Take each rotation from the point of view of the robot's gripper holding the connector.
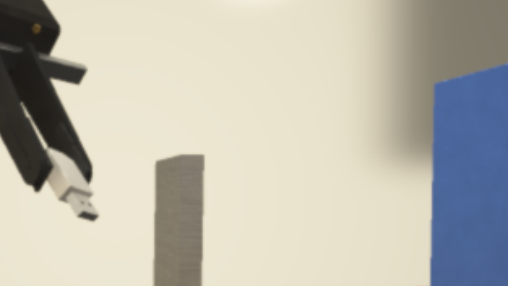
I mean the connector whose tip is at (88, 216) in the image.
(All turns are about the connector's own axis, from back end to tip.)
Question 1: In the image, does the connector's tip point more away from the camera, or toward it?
toward

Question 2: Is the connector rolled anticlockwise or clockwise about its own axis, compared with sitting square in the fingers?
anticlockwise

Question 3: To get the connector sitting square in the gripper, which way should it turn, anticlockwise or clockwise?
clockwise
